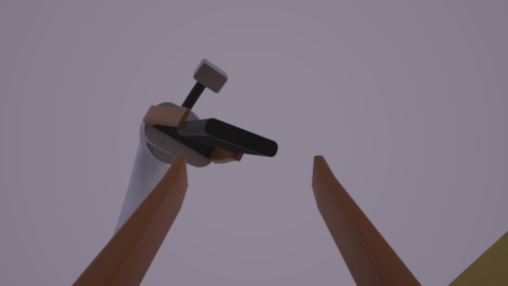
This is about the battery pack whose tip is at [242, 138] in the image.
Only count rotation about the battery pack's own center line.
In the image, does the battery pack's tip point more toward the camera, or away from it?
toward
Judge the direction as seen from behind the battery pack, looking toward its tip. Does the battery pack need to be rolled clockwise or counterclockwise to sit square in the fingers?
counterclockwise
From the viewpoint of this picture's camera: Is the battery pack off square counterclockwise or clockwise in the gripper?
counterclockwise
